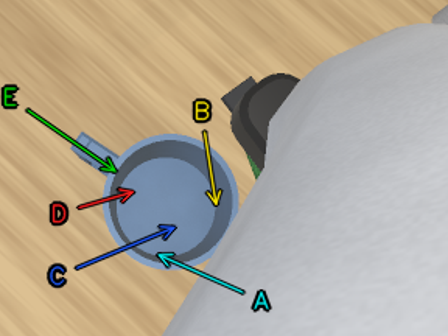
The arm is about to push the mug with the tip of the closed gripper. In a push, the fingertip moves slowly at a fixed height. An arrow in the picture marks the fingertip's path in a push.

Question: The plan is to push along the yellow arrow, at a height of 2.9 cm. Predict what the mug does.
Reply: It slides, and turns clockwise by about 45° (seen from above).
